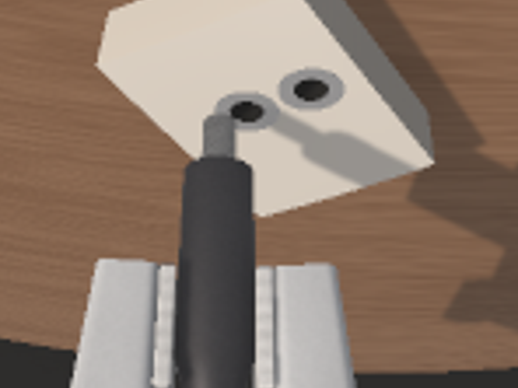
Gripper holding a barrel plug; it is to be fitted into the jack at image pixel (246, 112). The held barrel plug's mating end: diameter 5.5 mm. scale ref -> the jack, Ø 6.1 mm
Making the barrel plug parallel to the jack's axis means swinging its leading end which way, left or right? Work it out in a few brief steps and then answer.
Leading end at (220, 119)
30 mm back along its center line: (216, 279)
If it were straight, that would be at (207, 276)
The difference has a component of 9.2 px right
At about 7.02 px/mm, that's 9.2 / 7.02 = 1.3 mm
Its back end leans asin(1.3 / 30) = 2° that way, so its leading end points left
Answer: right

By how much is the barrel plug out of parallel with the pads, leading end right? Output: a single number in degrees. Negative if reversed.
0

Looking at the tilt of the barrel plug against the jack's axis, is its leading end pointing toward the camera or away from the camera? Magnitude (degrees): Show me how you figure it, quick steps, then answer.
If it were straight, the barrel plug would be seen about 52° from end-on
It's seen about 54° from end-on
Its back end leans 54 - 52 = 2° away from the camera, so its leading end points toward the camera
Answer: toward, 2 degrees

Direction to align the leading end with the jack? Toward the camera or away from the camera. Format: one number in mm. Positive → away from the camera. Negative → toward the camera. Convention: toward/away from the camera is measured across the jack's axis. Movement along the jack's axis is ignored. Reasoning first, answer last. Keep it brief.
Leading end at (220, 119), jack at (246, 112)
Gap along the axis ≈ 6.4 mm
Pushed straight in, it lands at (222, 90)
Its miss has a component of 19.8 px toward the camera
Scale that way ≈ 3.53 px/mm
Offset = 19.8 / 3.53 = 5.6 mm
Answer: +5.6
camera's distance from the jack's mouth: 15.4 cm
